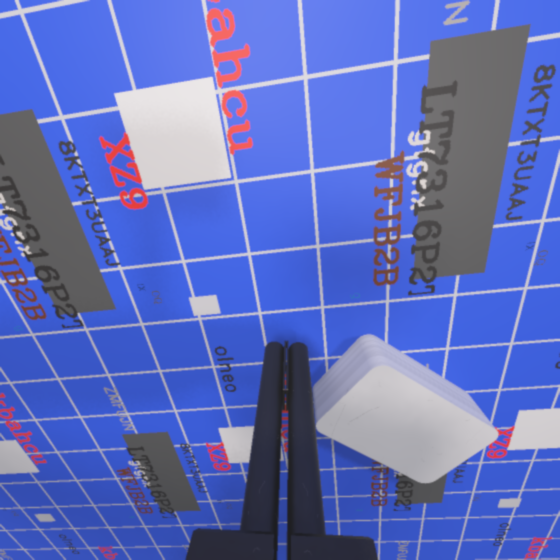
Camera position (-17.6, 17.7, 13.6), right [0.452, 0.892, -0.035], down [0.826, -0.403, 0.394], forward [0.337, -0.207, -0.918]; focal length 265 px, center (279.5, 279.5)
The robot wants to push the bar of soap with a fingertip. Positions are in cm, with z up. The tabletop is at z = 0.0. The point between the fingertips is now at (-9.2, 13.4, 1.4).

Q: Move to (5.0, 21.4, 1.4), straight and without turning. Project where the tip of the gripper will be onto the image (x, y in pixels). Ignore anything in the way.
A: (484, 462)

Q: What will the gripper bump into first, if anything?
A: The bar of soap

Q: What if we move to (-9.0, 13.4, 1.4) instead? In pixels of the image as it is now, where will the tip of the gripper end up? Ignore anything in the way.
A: (287, 351)
